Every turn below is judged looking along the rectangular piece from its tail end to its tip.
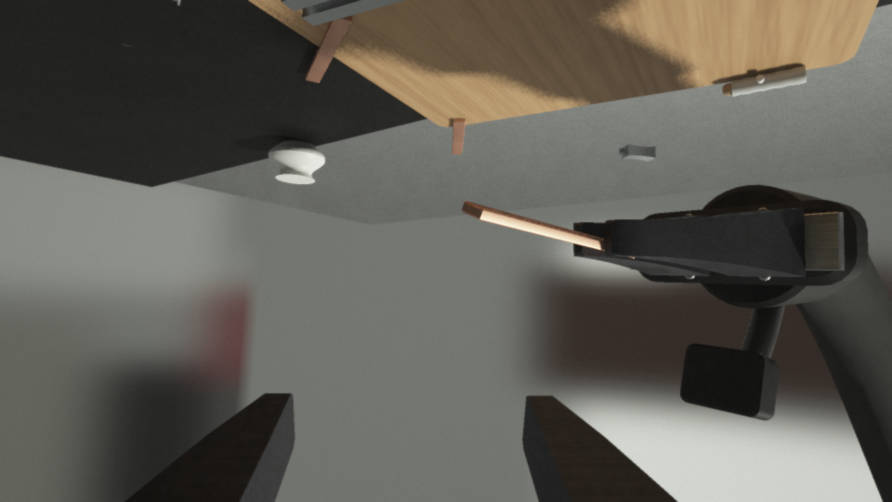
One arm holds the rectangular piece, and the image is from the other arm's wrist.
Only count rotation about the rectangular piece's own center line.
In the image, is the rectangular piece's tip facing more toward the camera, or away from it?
toward
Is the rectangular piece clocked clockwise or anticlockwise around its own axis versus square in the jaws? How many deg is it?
anticlockwise, 21 deg
